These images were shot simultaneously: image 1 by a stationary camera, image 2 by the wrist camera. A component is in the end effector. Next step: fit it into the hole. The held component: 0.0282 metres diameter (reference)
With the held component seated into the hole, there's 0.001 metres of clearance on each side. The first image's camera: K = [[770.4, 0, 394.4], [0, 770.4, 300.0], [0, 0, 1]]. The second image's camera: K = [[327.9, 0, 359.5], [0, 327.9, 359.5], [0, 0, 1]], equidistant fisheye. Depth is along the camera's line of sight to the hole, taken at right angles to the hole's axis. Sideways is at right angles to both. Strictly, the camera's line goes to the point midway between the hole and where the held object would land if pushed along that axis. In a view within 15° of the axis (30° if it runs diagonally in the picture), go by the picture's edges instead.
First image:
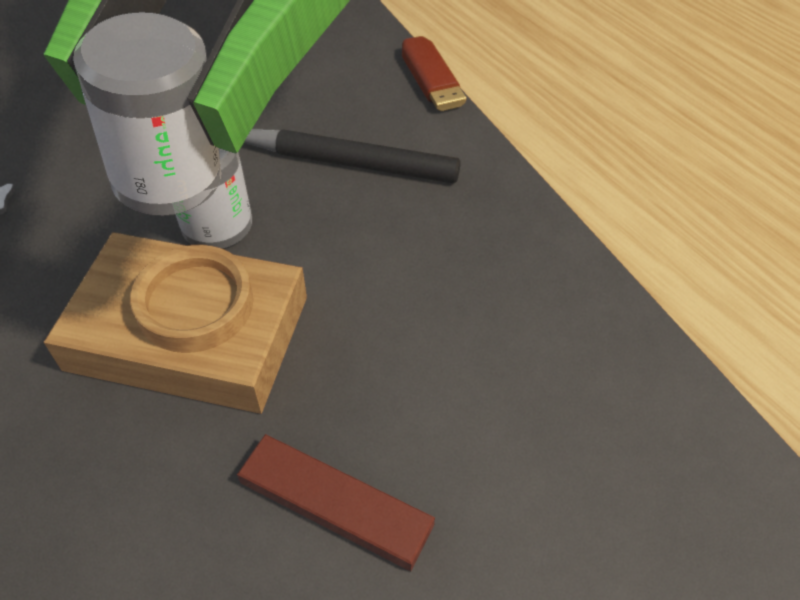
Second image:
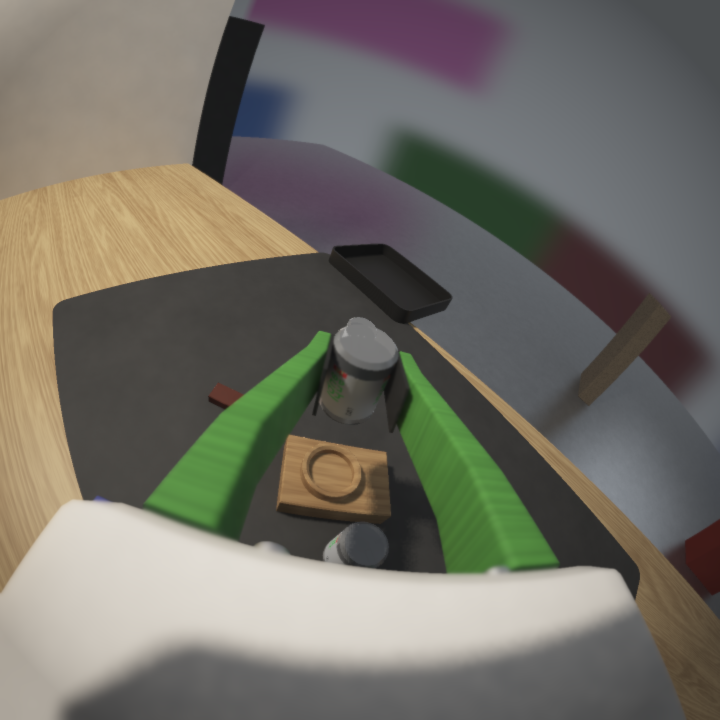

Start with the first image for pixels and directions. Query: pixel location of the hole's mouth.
(190,288)

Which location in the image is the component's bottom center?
(167,180)

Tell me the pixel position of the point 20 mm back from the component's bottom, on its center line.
(155,121)

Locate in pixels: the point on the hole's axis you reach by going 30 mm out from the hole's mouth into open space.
(168,226)

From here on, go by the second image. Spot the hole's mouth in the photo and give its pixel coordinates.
(332,468)

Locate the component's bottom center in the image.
(346,404)

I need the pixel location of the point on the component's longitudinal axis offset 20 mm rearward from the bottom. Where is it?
(355,377)

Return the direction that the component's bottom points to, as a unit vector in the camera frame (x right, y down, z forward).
[-0.25, 0.71, 0.66]

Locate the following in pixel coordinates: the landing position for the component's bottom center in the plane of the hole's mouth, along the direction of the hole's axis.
(318,456)

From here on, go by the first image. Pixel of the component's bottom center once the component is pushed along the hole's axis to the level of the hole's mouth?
(209,310)

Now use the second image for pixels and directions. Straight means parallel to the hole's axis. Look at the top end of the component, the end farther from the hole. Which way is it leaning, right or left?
Left

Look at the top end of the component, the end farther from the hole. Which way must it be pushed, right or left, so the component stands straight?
Right

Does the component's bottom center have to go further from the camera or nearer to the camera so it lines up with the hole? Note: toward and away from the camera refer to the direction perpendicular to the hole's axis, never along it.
nearer

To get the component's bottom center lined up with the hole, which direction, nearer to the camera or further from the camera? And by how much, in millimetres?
2.6 mm nearer

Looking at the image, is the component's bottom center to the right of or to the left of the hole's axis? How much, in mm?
11.5 mm left

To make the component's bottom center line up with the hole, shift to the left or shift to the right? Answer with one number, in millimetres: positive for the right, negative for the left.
11.5
